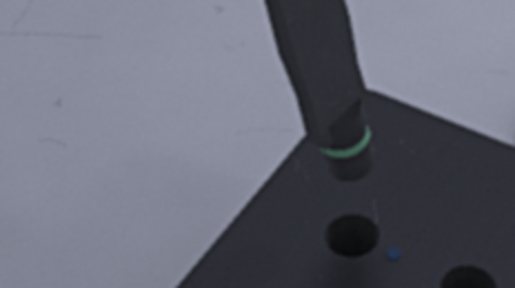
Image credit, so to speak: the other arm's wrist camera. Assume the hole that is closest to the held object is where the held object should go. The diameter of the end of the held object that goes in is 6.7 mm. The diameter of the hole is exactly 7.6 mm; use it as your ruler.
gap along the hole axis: 11.8 mm
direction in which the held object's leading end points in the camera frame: [0.13, 0.66, 0.74]
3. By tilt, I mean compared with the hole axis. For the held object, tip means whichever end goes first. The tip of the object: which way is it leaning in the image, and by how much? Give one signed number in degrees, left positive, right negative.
-10°
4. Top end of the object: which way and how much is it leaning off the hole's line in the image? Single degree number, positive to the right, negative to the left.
-10°
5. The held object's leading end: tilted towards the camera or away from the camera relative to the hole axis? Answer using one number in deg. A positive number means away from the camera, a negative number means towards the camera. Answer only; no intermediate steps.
3
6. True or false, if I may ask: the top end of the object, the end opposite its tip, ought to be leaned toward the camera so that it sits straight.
False
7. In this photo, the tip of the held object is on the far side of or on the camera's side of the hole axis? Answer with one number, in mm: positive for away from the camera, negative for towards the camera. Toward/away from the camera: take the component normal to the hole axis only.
3.1
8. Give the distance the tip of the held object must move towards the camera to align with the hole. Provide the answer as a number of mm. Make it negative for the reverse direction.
3.1
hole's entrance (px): (352, 235)
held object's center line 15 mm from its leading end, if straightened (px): (350, 82)
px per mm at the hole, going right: 7.1
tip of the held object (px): (351, 163)
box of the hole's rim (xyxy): [325, 214, 378, 257]
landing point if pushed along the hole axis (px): (352, 217)
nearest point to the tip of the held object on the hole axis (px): (351, 181)
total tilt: 10 degrees
